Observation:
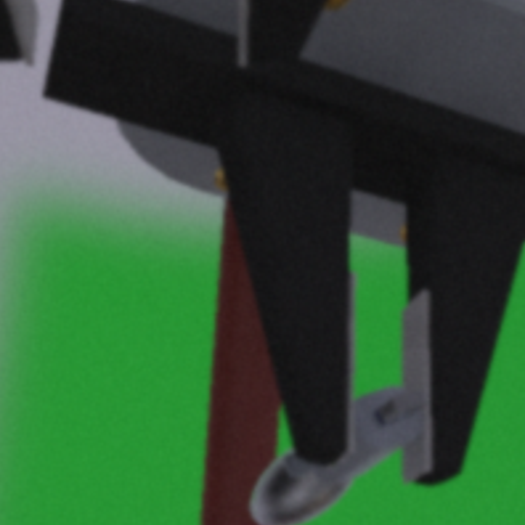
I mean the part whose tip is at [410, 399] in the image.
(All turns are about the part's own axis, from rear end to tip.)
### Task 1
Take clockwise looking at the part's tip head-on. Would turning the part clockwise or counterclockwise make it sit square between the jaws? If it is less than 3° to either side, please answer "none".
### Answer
clockwise
